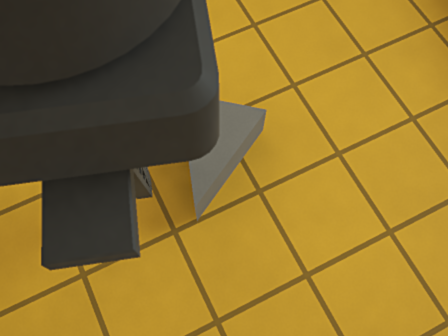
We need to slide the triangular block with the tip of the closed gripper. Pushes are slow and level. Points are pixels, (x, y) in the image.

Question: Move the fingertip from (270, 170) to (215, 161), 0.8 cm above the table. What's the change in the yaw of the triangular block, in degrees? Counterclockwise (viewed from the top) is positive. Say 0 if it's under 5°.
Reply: -17
